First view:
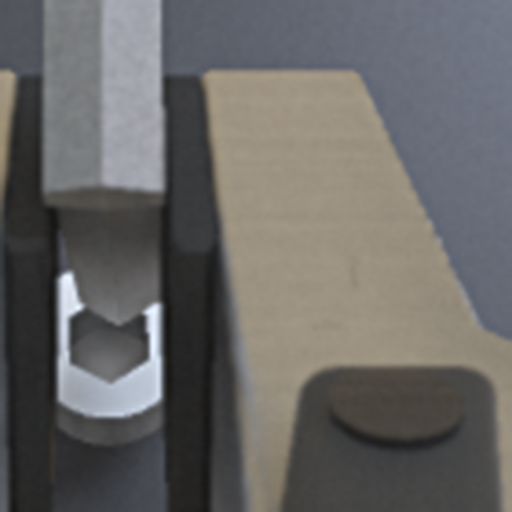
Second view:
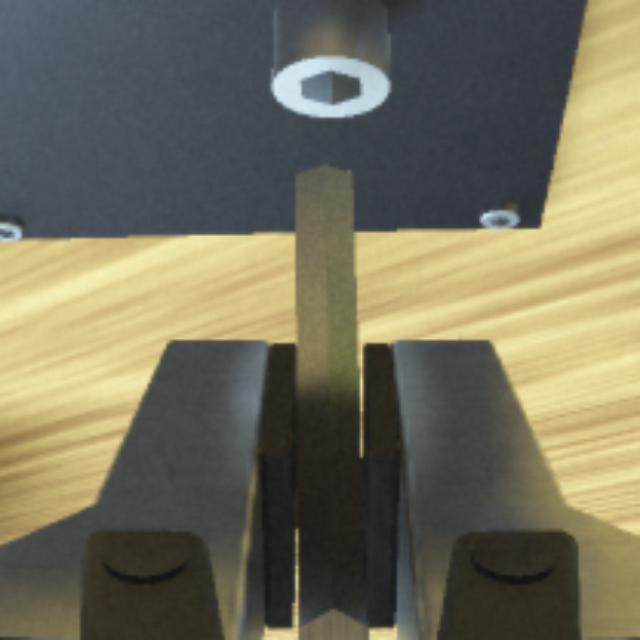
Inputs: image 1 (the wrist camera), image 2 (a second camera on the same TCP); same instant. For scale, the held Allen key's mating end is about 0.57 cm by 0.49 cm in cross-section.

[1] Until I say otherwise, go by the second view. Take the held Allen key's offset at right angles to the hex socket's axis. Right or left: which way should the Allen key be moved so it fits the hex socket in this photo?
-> right

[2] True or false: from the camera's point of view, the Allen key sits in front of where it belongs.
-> False

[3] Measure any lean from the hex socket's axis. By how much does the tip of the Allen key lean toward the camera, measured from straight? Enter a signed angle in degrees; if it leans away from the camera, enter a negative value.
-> -8.9°

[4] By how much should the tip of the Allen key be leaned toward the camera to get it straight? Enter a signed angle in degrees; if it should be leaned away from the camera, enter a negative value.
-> 8.9°

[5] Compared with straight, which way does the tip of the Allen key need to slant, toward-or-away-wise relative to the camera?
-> Toward the camera
